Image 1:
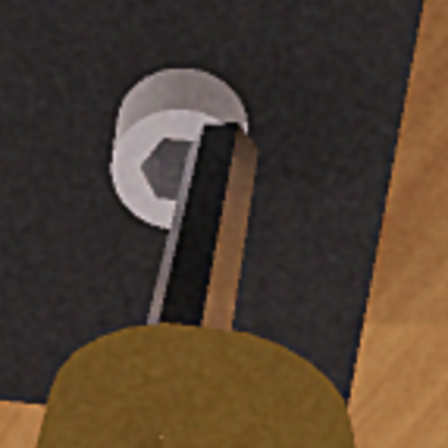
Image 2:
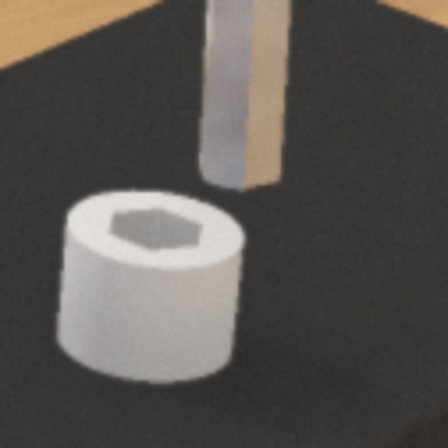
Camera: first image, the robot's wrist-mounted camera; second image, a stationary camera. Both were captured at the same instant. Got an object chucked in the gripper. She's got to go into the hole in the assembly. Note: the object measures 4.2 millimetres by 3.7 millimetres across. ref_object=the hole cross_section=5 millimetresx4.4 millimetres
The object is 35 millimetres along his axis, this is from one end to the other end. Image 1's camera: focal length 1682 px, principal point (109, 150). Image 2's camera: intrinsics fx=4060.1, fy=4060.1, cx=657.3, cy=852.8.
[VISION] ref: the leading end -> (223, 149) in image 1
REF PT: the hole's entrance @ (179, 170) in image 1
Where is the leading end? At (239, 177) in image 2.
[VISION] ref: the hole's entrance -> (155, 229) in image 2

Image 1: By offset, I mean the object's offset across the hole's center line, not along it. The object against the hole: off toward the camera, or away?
toward the camera
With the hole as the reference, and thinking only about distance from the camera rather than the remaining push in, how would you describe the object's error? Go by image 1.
Closer to the camera than the target
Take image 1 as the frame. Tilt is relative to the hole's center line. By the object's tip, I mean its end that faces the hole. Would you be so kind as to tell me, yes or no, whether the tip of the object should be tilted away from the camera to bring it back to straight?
No
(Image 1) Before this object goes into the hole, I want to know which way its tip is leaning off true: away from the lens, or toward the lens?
Away from the lens
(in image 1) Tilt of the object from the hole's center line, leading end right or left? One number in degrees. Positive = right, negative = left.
5
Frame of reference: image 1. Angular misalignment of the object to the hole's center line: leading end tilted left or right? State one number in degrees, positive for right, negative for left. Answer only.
5
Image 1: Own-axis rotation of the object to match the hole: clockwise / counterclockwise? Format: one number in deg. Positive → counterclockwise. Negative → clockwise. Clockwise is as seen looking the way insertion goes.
-11
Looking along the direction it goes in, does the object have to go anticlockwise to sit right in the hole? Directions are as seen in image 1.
No
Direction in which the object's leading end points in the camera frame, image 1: [0.14, -0.41, 0.90]
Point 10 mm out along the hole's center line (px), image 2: (174, 35)
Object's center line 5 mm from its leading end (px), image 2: (244, 78)
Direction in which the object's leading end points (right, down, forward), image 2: [-0.10, 0.87, 0.47]
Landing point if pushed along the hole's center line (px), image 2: (233, 226)
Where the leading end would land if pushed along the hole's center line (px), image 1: (223, 129)
